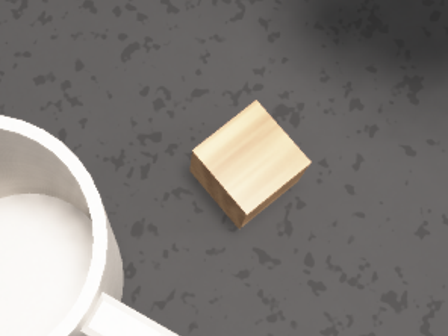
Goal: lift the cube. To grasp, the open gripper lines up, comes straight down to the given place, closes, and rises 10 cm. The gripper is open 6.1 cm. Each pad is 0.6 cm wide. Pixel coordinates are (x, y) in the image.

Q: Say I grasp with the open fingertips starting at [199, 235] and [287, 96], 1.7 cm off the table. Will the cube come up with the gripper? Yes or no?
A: Yes
